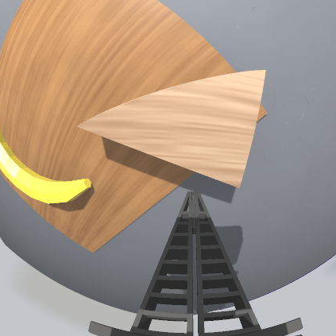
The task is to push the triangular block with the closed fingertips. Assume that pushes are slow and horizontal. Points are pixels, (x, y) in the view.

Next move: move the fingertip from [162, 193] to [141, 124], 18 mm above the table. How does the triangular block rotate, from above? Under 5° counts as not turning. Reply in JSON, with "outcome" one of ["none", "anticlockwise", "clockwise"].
{"outcome": "clockwise"}

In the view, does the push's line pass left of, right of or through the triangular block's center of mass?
Left of it
